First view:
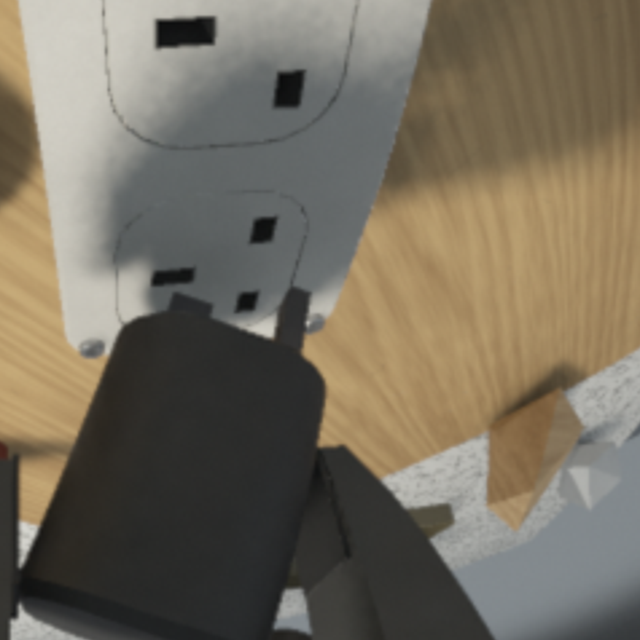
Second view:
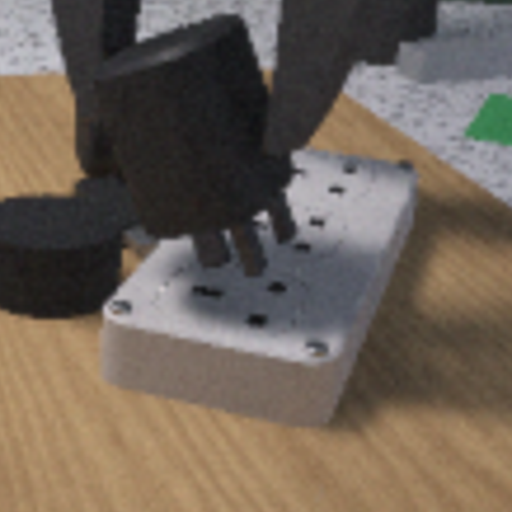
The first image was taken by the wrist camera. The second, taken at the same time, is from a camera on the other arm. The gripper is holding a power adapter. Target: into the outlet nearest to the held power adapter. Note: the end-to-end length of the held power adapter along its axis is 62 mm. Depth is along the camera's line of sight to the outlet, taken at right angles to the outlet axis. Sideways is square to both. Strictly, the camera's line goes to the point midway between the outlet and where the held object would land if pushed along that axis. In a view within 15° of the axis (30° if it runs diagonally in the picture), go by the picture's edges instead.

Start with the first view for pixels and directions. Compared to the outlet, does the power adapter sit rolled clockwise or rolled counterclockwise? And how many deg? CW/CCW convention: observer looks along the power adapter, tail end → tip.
clockwise, 8°
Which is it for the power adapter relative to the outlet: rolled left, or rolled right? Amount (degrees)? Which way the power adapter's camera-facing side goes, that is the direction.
right, 8°
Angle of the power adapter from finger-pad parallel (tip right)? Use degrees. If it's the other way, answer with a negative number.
23
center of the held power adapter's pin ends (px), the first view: (229, 314)
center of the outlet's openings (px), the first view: (209, 273)
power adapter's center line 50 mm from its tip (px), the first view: (151, 570)
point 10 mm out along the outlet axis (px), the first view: (220, 313)
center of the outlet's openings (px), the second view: (233, 296)
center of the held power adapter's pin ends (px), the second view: (242, 261)
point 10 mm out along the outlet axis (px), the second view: (236, 263)
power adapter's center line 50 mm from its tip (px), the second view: (179, 85)
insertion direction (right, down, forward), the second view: [-0.06, 0.92, 0.39]
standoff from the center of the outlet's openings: 10.7 mm
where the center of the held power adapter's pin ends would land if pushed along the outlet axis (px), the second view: (238, 297)
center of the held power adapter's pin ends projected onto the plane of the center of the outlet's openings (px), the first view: (216, 271)
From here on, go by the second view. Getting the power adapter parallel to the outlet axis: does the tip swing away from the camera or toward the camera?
away
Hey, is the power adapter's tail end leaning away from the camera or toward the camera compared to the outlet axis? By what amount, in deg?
away, 5°
